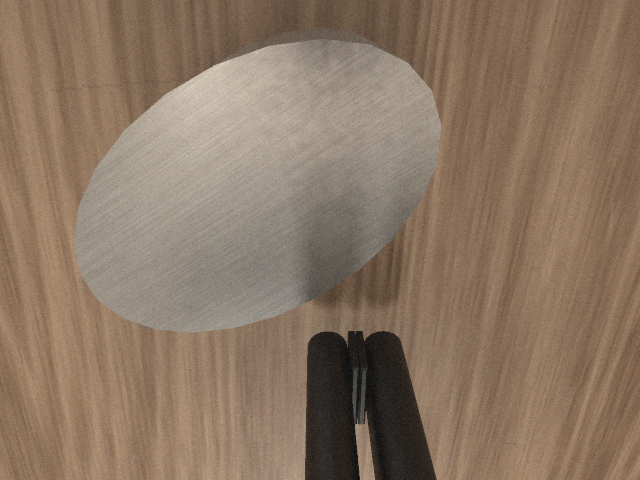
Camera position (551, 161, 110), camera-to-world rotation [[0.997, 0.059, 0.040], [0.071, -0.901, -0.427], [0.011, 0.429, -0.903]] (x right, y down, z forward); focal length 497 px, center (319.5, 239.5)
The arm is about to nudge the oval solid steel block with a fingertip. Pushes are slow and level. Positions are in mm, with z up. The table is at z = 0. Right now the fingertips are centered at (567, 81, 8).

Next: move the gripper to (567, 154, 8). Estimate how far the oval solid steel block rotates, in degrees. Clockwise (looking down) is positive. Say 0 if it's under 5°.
-37

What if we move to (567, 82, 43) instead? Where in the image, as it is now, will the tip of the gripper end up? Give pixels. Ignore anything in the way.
(368, 469)

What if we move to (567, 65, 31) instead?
(354, 479)
